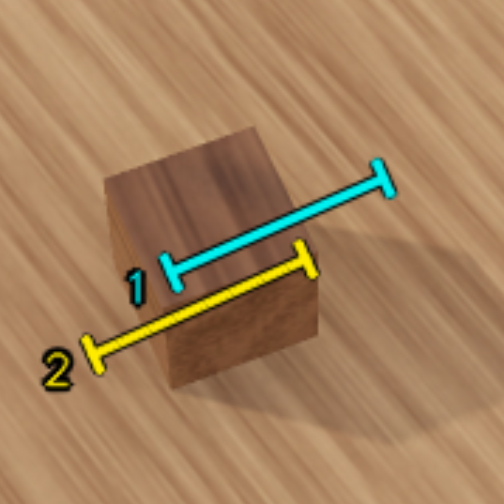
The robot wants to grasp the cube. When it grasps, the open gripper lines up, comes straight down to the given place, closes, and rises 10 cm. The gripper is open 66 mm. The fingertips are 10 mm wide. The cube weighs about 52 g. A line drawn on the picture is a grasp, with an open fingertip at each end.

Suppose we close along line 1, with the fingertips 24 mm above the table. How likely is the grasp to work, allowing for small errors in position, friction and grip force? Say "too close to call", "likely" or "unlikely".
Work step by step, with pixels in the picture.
Open fingertips: [171, 272] and [383, 178]
Way in: a finger hits the cube at [173, 248].
Answer: unlikely
